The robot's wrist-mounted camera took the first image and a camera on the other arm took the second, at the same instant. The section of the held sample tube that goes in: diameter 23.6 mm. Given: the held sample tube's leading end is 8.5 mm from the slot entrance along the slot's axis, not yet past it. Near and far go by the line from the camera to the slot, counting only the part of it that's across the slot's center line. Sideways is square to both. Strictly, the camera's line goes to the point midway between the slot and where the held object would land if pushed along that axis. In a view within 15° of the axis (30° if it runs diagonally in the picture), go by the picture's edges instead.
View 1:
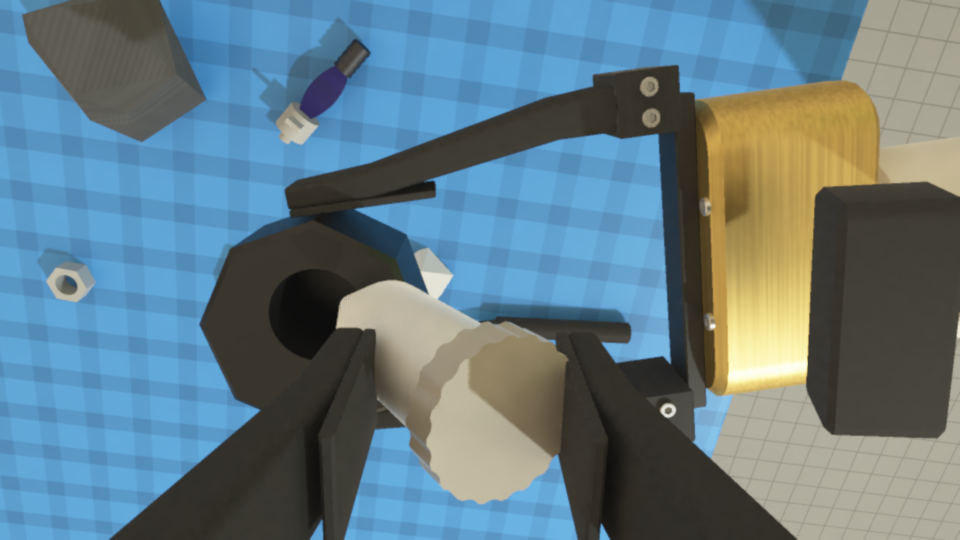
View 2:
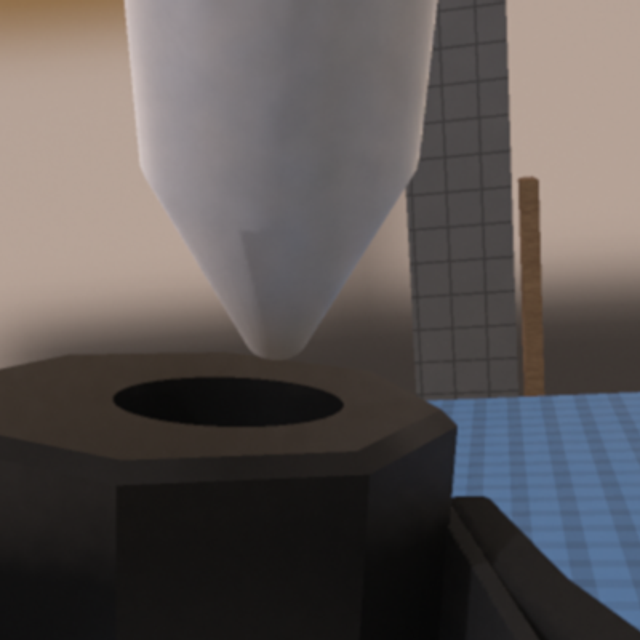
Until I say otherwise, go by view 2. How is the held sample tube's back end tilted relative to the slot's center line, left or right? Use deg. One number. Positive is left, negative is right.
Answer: 2
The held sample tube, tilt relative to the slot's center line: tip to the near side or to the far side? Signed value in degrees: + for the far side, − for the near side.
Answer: 31
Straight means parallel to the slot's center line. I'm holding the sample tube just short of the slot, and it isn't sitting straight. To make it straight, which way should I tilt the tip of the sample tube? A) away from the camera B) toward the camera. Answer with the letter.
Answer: B
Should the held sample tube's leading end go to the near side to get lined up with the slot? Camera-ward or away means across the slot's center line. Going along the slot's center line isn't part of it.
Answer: no
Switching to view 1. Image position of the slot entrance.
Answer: (317, 315)
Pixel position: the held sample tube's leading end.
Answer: (350, 306)
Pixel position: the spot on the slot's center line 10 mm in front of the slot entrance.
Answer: (308, 329)
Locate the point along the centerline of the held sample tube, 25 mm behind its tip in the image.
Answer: (393, 337)
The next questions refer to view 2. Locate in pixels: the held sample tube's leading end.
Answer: (276, 340)
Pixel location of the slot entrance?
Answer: (228, 399)
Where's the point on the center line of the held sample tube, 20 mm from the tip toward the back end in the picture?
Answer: (278, 161)
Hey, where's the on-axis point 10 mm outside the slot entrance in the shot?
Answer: (230, 309)
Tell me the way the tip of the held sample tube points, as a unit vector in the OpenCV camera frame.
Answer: [0.03, 0.70, 0.71]
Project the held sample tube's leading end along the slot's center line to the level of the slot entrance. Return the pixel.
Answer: (273, 424)
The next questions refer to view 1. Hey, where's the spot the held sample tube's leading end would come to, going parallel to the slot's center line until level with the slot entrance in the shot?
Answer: (356, 295)
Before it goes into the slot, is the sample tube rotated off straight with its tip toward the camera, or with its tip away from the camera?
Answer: It's rotated with its tip away from the camera.
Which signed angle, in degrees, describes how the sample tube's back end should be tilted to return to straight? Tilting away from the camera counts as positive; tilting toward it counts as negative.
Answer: +18°
